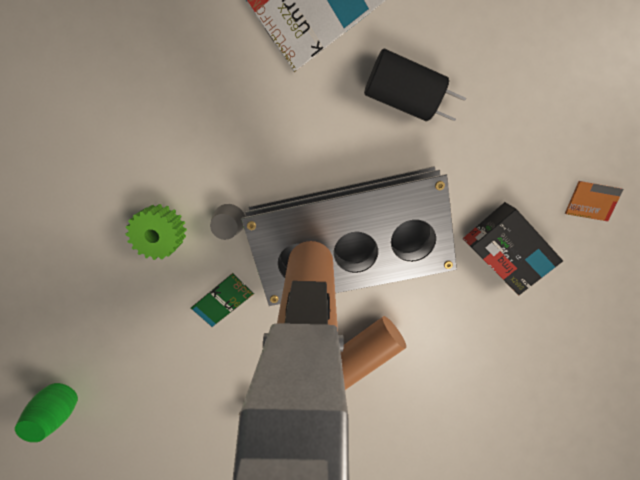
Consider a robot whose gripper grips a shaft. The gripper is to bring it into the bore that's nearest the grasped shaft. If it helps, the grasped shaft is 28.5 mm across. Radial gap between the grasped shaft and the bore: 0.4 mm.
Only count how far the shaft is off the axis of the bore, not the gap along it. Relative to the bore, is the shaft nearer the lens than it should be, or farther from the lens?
Nearer

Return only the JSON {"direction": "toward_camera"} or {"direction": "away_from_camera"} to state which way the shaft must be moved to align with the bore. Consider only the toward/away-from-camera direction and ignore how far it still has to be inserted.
{"direction": "away_from_camera"}

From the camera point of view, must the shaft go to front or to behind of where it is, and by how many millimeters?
To behind, 5.0 mm

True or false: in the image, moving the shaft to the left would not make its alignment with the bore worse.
True
